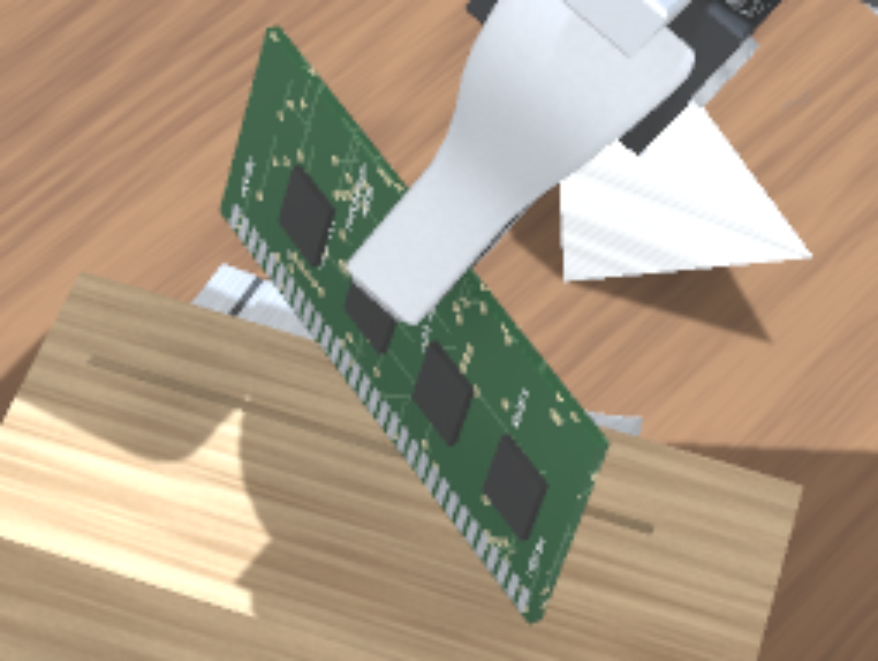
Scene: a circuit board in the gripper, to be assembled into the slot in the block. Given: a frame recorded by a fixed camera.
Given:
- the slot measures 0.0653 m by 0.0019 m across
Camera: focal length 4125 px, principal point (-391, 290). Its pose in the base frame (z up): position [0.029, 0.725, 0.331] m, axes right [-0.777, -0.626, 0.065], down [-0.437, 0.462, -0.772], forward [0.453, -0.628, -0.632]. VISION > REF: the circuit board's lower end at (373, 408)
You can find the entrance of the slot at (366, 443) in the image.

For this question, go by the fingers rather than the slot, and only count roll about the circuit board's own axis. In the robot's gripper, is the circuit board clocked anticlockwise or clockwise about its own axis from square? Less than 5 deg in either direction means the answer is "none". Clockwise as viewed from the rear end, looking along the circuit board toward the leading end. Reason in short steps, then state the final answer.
Across its leading end, its midline runs from (229, 217) to (528, 615)
Square in the fingers, that would run from (132, 278) to (626, 545)
So it's rolled about 30° clockwise
So: Clockwise

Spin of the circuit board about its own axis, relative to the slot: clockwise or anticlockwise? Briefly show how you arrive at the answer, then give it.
Across its leading end, its midline runs from (229, 217) to (528, 615)
Matched to the slot, that would run from (108, 316) to (646, 504)
So it's rolled about 42° clockwise
So: Clockwise

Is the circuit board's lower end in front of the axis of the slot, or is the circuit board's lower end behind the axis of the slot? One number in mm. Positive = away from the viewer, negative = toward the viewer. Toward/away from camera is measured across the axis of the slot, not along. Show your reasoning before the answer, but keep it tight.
Leading end at (373, 408), slot at (366, 443)
Gap along the axis ≈ 5.0 mm
Pushed straight in, it lands at (365, 442)
Its miss has a component of 0.1 px away from the viewer
Scale that way ≈ 5.69 px/mm
Offset = 0.1 / 5.69 = 0.0 mm
So: 0.0

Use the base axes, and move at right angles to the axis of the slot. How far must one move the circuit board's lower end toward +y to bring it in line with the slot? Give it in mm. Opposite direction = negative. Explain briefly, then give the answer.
Move to the right ≈ 0.1 mm, along [-0.93, -0.38, 0.00]
Move away from the viewer ≈ 0.0 mm, along [0.38, -0.93, 0.00]
y: 0.1 × -0.38 + 0.0 × -0.93 = 0.0 mm
So: 0.0

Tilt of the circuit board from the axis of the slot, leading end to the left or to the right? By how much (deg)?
Left, 3 deg

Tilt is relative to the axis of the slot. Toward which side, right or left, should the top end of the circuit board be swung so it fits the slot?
left

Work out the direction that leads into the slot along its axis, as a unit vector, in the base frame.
[0.00, 0.00, -1.00]

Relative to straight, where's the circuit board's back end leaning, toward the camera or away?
It's leaning toward the camera.

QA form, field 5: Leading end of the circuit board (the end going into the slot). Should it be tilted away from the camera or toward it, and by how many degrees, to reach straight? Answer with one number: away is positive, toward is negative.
-8°

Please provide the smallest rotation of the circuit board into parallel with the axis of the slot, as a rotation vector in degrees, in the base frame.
[6, 6, 0]

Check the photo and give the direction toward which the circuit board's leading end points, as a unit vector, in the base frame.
[0.10, -0.11, -0.99]

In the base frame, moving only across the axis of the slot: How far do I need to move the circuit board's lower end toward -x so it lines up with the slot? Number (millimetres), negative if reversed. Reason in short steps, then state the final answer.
Move to the right ≈ 0.1 mm, along [-0.93, -0.38, 0.00]
Move away from the viewer ≈ 0.0 mm, along [0.38, -0.93, 0.00]
x: 0.1 × -0.93 + 0.0 × 0.38 = -0.1 mm
So: 0.1

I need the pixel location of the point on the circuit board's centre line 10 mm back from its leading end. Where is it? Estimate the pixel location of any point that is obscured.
(392, 349)

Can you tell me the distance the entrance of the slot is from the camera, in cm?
47.1 cm

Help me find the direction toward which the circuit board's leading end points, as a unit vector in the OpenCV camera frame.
[-0.07, 0.67, 0.74]

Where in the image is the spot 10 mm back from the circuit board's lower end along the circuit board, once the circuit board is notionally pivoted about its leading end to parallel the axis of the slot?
(389, 340)
